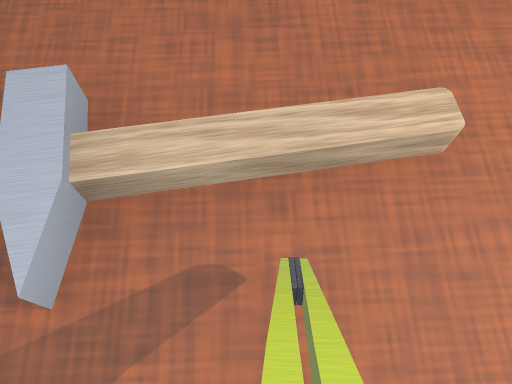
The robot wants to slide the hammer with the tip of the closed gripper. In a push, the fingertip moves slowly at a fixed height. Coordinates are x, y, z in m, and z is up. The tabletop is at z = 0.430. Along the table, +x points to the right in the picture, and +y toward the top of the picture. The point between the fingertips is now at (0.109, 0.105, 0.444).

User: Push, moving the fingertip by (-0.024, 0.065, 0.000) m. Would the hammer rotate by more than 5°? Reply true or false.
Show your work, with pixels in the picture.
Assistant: The push goes from (293, 265) to (231, 114).
In the picture, it goes mostly up.
The center of mass is at (68, 159).
The push's line passes right of the center of mass.
Pushing up, right of the center of mass, turns it counterclockwise.
Answer: true
